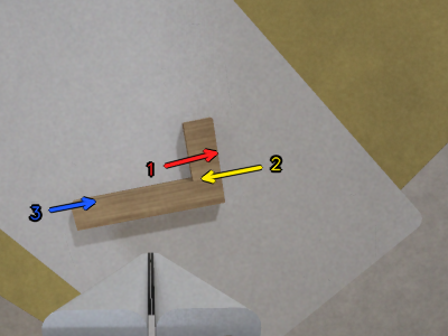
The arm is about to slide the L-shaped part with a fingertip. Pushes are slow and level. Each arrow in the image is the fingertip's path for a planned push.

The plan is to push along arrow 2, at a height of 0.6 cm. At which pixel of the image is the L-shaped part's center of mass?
(161, 187)

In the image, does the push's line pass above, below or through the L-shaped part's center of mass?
Through it

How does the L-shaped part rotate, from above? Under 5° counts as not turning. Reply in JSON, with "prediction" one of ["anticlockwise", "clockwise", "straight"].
{"prediction": "straight"}
